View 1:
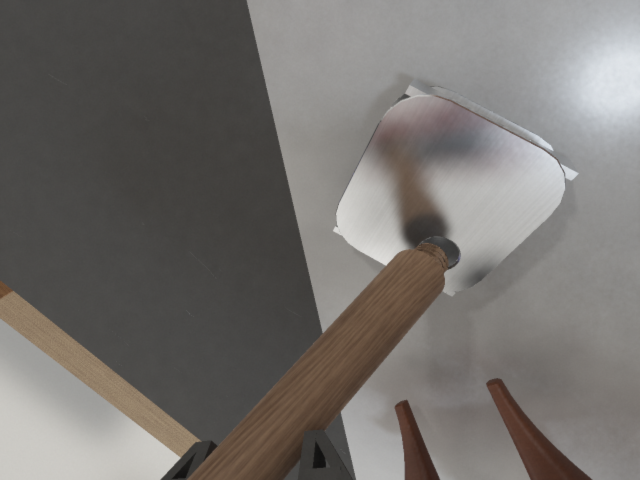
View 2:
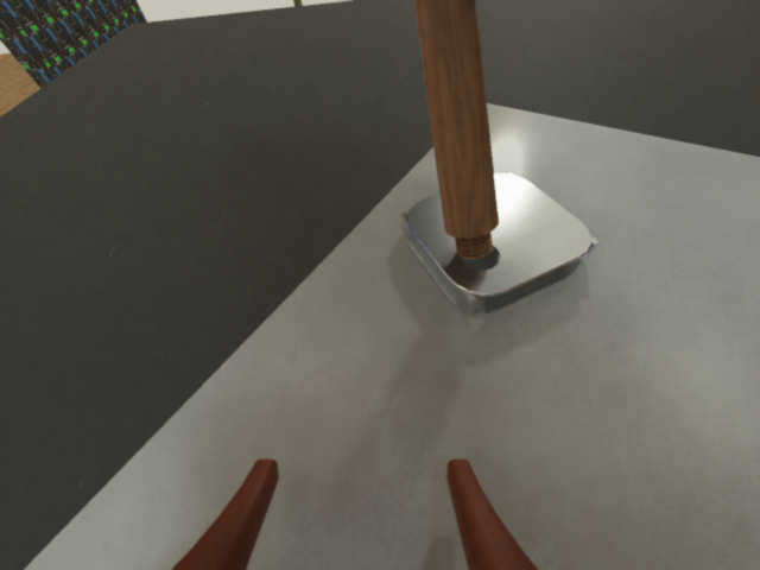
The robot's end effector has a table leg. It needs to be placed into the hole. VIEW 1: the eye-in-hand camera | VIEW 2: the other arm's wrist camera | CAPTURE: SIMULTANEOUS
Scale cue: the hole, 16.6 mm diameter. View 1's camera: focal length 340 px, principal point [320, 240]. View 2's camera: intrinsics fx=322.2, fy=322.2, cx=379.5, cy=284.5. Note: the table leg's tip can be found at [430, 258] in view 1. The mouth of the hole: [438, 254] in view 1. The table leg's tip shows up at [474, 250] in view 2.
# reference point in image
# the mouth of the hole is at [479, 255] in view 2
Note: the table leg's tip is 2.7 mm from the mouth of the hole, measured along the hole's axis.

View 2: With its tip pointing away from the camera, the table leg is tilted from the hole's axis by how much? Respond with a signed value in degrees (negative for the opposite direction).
-10
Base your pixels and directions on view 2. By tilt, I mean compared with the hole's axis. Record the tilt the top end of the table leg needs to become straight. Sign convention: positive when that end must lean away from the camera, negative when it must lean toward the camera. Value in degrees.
-10°
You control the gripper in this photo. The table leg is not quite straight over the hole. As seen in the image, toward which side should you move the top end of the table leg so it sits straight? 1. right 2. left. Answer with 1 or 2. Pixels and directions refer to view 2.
1
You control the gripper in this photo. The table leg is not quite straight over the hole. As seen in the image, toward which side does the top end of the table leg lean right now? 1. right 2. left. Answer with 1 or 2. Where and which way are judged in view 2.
2
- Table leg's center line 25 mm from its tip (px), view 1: [403, 289]
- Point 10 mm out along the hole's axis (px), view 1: [436, 268]
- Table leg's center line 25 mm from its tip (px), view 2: [468, 199]
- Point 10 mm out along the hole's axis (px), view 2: [483, 239]
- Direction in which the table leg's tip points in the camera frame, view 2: [0.27, 0.75, 0.60]
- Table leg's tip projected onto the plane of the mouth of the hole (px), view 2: [473, 253]
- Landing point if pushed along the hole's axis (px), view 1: [431, 255]
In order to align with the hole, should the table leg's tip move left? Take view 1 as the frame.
No
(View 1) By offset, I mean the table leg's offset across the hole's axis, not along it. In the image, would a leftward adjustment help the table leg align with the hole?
No
